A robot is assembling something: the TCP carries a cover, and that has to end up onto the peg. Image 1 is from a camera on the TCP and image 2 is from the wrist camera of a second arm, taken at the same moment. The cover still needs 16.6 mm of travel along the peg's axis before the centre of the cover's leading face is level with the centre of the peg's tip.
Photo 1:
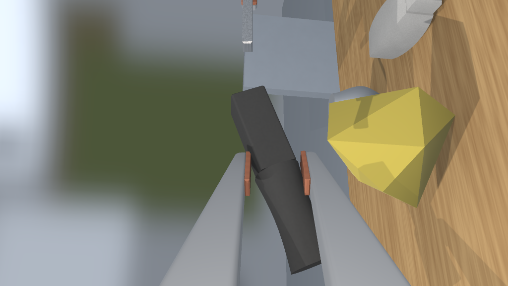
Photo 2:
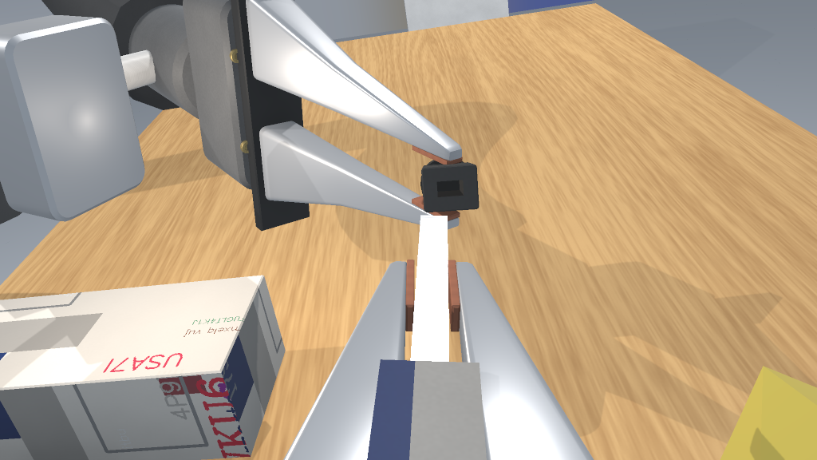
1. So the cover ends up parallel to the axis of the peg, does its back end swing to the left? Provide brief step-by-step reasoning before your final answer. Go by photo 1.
Leading end at (246, 100)
50 mm back along its center line: (311, 257)
If it were straight, that would be at (245, 269)
The difference has a component of 65.6 px to the right
At about 3.8 px/mm, that's 65.6 / 3.8 = 17.3 mm
Its back end leans asin(17.3 / 50) = 20° that way, so its leading end points to the left
Answer: Yes
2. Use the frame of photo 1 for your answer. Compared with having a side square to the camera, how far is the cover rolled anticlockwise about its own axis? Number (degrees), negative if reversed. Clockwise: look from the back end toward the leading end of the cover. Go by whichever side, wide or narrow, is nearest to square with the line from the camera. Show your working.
Across its leading end, its midline runs from (230, 104) to (262, 95)
Square to the camera, that would run from (231, 106) to (262, 93)
So it's rolled about 13° clockwise
Answer: -13
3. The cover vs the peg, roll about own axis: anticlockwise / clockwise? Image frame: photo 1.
Clockwise
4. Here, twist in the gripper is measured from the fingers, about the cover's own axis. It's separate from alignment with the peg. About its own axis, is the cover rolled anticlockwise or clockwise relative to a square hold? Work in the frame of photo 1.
Clockwise
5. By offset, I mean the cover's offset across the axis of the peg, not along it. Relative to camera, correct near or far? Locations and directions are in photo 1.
Near
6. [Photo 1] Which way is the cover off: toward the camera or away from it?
Away from the camera, 3.6 mm.
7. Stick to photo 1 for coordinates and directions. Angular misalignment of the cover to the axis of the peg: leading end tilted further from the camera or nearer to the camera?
Further
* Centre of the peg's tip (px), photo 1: (247, 47)
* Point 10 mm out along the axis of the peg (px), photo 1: (247, 75)
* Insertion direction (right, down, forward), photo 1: [0.00, -0.93, 0.37]
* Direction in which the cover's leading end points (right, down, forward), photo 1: [-0.35, -0.86, 0.37]
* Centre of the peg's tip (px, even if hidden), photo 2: (433, 221)
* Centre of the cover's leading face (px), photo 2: (450, 188)
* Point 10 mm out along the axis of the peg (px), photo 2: (434, 201)
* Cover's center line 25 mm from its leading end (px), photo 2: (447, 183)
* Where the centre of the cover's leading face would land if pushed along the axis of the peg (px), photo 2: (451, 220)
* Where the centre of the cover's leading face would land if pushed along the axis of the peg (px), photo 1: (247, 54)
